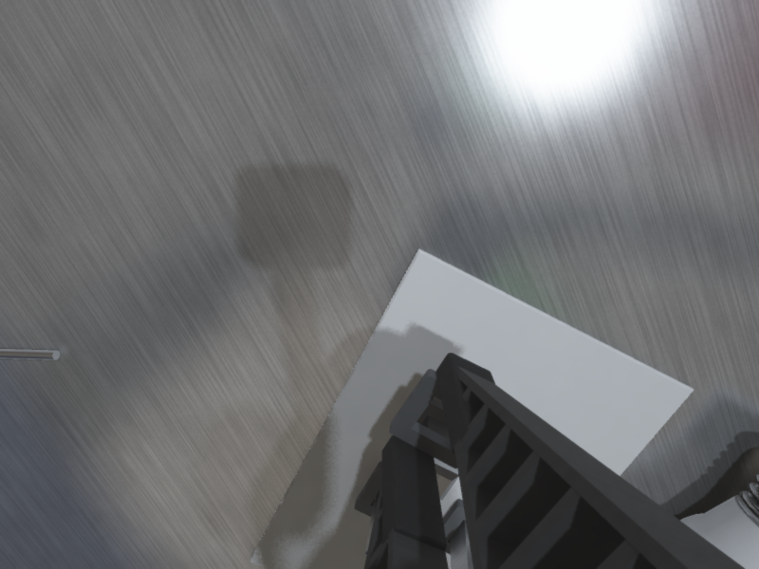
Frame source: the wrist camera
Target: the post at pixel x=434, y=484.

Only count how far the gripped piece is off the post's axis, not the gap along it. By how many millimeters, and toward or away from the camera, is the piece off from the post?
31.0 mm toward the camera.
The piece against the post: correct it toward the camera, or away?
away
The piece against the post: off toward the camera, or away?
toward the camera
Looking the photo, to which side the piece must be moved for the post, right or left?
Left
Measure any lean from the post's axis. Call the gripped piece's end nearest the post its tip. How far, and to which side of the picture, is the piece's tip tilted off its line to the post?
4° to the right
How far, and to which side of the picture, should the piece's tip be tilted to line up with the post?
4° to the left
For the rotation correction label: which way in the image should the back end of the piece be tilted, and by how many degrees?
Right, 4°
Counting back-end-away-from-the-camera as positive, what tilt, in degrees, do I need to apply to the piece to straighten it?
-3 degrees
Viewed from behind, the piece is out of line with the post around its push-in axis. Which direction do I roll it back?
Counterclockwise
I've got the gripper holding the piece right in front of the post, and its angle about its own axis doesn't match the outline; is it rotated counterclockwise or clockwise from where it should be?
It's rotated 2° clockwise from where it should be.
